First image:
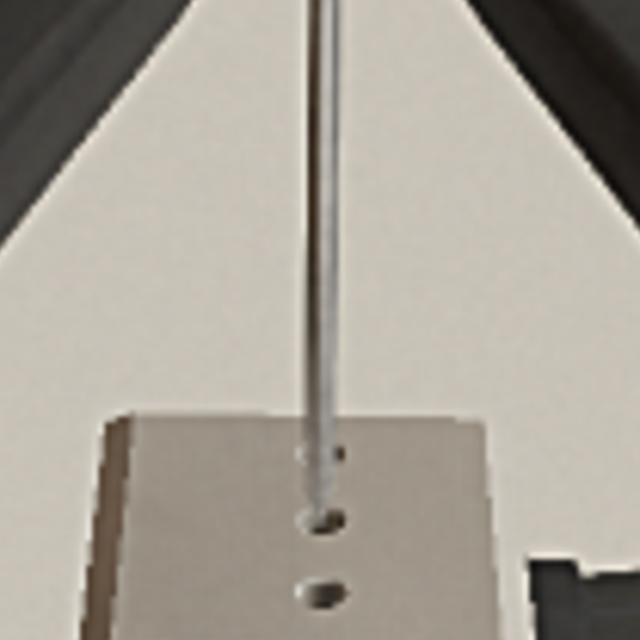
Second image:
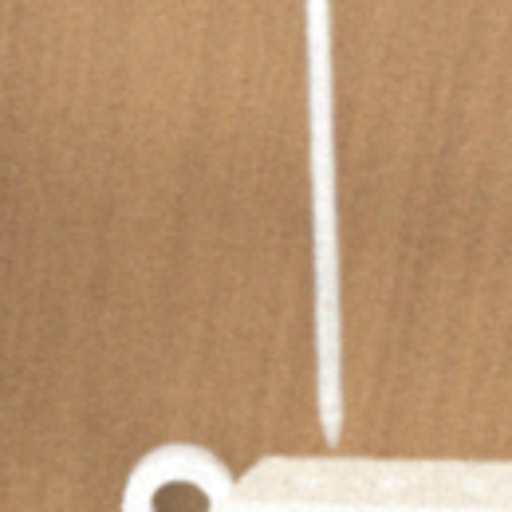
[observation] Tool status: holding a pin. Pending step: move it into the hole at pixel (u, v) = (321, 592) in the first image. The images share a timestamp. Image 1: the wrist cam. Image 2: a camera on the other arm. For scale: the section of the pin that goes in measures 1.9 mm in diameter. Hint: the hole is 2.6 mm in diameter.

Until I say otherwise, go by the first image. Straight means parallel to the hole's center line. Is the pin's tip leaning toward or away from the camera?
It's leaning away from the camera.
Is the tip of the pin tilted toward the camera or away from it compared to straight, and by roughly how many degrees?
Away from the camera, 2°
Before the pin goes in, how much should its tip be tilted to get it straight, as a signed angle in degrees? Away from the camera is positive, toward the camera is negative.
-2°
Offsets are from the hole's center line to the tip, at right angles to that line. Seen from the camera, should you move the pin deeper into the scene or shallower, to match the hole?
Shallower
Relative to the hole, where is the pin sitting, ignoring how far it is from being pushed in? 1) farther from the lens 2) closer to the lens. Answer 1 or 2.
1
